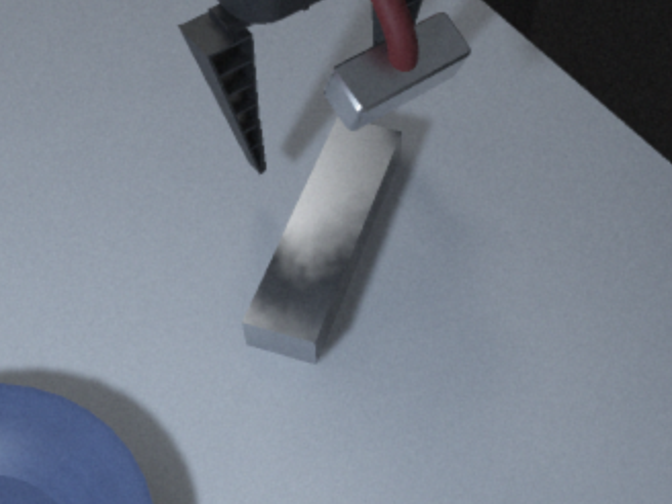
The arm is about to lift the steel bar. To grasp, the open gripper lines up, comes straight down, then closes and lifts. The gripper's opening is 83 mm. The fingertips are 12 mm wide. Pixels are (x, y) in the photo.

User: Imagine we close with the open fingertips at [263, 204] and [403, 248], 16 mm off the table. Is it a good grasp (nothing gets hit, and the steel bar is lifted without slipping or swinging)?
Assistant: Yes
